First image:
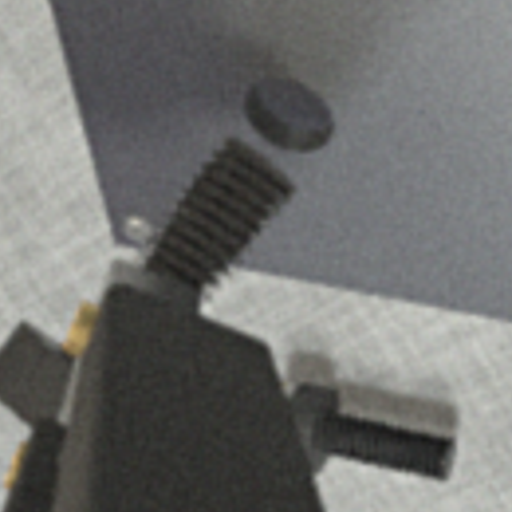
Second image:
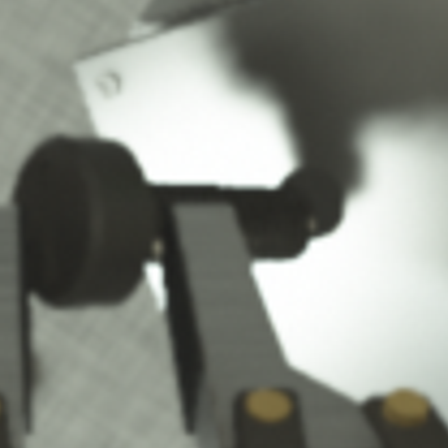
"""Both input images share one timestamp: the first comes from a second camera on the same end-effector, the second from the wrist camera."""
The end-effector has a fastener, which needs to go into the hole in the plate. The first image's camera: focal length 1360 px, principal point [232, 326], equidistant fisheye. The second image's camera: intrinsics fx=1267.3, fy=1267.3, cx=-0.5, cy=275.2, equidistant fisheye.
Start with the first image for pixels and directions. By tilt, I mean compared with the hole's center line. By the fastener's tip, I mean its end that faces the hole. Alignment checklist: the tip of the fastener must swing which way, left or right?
left
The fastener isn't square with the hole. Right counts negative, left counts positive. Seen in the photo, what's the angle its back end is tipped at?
9°
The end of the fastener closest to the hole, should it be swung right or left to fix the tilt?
It should be swung left.
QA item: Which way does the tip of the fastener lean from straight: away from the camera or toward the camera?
The tip leans 34° toward the camera.
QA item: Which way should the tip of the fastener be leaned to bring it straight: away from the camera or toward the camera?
The tip should be leaned 34° away from the camera.
